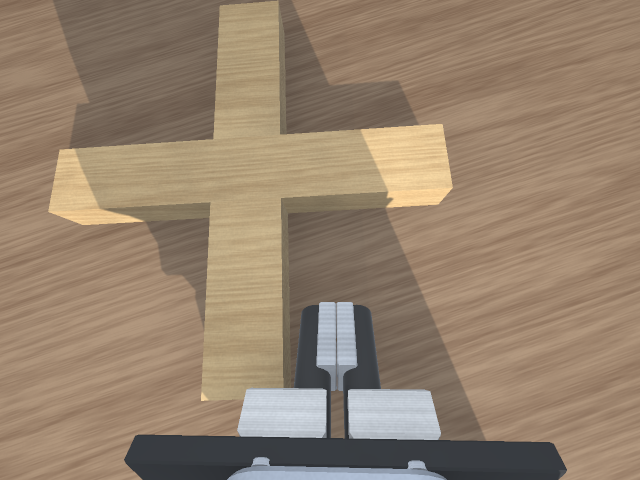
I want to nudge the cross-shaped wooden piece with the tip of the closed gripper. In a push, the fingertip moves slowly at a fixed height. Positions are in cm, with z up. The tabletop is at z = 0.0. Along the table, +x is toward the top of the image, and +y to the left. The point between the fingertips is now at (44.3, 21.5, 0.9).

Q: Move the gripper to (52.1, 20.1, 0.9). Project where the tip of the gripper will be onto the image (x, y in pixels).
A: (366, 128)

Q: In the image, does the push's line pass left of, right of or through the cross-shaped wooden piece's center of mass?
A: Right of it

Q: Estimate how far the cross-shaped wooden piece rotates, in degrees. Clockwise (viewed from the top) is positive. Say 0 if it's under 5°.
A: -24

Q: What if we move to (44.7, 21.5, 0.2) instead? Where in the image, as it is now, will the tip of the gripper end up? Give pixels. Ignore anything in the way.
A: (336, 304)

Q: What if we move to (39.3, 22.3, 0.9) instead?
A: (314, 472)
